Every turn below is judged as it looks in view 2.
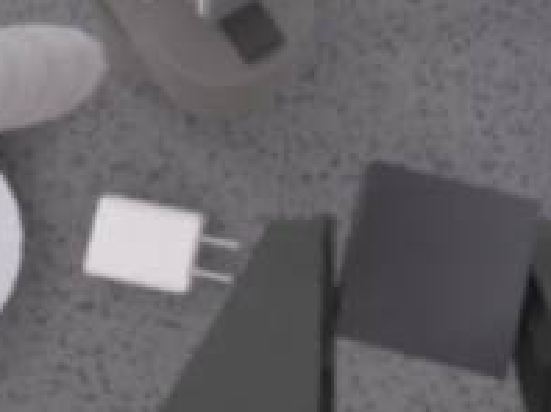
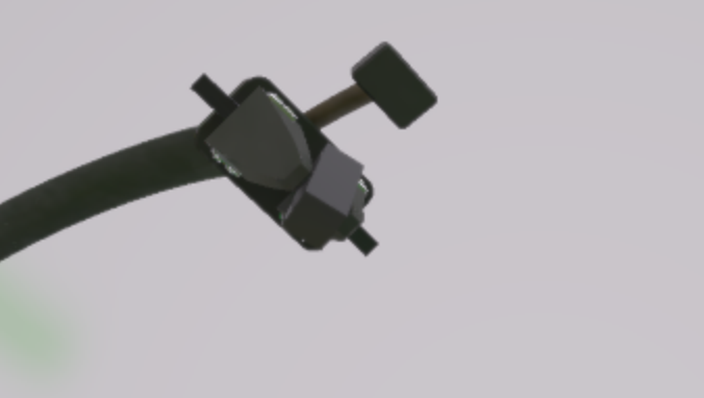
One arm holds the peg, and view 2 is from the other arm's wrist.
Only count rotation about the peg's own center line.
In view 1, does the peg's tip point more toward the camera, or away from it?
away
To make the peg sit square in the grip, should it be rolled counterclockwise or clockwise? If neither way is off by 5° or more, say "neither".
clockwise
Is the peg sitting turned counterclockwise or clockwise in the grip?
counterclockwise
